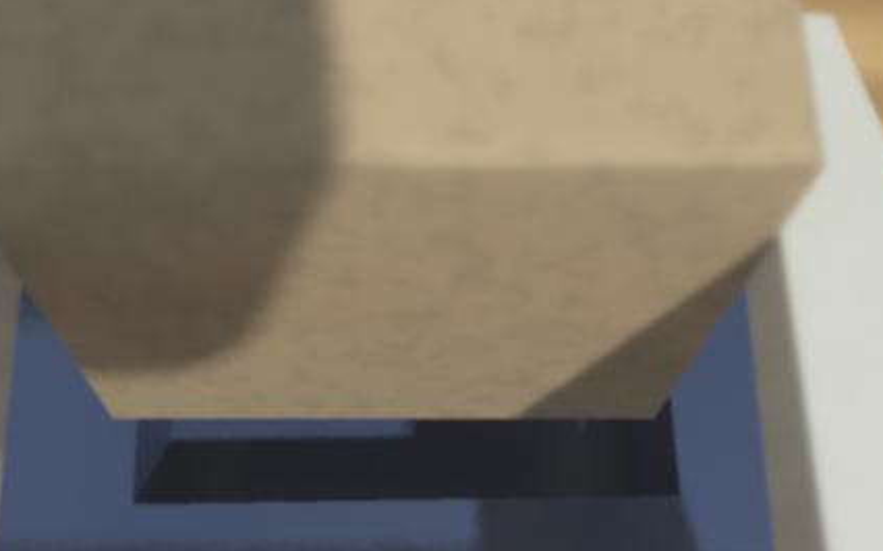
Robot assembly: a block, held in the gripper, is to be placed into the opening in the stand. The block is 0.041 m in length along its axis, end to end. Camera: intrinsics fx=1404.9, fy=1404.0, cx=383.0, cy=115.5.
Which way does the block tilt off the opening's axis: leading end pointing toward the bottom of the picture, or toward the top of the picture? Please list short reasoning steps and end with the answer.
Leading end at (383, 334)
30 mm back along its center line: (383, 145)
If it were straight, that would be at (380, 164)
The difference has a component of 19.3 px toward the top of the picture
At about 19.12 px/mm, that's 19.3 / 19.12 = 1.0 mm
Its back end leans asin(1.0 / 30) = 2° that way, so its leading end points toward the bottom of the picture
Final answer: Down
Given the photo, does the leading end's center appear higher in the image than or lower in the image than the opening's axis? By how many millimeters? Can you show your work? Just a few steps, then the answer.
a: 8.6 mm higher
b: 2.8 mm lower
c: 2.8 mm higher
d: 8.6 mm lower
Leading end at (383, 334), opening at (404, 396)
Gap along the axis ≈ 6.1 mm
Pushed straight in, it lands at (383, 358)
Its miss has a component of 38.8 px toward the top of the picture
Scale that way ≈ 13.9 px/mm
Offset = 38.8 / 13.9 = 2.8 mm
Final answer: c
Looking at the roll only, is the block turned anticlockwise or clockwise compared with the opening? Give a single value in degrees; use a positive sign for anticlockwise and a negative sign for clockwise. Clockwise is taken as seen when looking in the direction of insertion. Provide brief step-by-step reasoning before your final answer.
Across its leading end, its midline runs from (134, 334) to (632, 334)
Matched to the opening, that would run from (134, 338) to (631, 331)
So it's rolled about 1° clockwise
Final answer: -1
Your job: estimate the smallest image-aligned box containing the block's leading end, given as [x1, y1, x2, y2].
[128, 263, 638, 410]
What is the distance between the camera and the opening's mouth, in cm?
10.1 cm
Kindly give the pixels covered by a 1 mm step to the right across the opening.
14.2
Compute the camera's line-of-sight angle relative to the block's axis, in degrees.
18 degrees
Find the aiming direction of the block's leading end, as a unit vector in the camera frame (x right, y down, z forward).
[0.00, 0.45, 0.90]
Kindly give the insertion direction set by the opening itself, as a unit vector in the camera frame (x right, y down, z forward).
[0.01, 0.41, 0.91]
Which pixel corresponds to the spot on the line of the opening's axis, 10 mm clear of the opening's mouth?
(405, 360)
